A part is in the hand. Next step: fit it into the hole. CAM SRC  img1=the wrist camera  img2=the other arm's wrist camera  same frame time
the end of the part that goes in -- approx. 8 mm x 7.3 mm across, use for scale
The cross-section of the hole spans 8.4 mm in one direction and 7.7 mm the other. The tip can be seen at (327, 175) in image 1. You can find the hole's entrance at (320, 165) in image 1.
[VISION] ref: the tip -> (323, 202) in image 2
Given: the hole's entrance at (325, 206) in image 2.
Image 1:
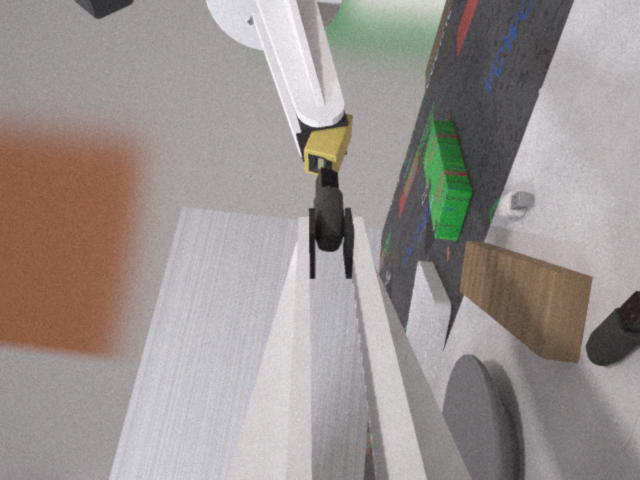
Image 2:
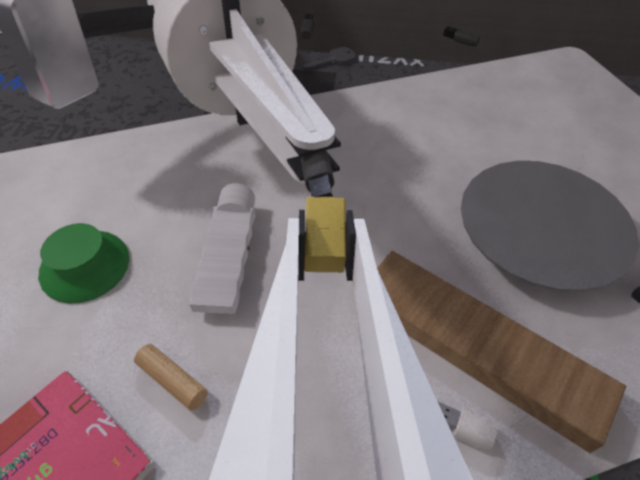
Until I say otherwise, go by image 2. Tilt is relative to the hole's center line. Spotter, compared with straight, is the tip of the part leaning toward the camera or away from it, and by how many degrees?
Toward the camera, 18°

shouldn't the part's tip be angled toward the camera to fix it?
no

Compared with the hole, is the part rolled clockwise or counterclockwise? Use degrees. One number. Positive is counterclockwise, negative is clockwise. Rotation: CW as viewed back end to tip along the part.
-15

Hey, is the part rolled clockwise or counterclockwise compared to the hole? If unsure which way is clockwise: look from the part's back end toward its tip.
Clockwise

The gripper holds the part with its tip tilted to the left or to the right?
The tip is tilted to the right.

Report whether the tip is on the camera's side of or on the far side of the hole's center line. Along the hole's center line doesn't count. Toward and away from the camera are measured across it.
Far side

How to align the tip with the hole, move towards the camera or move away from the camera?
Towards

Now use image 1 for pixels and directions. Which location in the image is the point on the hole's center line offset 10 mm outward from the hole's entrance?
(312, 183)

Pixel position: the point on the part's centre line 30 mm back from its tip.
(329, 233)

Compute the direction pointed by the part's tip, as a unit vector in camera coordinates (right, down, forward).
[-0.02, -0.77, 0.64]

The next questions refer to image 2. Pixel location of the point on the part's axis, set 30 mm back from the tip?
(314, 158)

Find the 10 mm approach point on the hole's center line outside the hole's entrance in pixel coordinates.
(325, 184)

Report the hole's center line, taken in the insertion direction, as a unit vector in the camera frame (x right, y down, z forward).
[-0.01, 0.88, -0.47]

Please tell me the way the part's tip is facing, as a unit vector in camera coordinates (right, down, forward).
[0.13, 0.69, -0.71]

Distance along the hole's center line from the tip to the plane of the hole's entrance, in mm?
4.7 mm

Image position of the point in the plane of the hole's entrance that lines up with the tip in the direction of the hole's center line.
(323, 212)

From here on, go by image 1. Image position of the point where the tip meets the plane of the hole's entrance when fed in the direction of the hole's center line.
(330, 166)
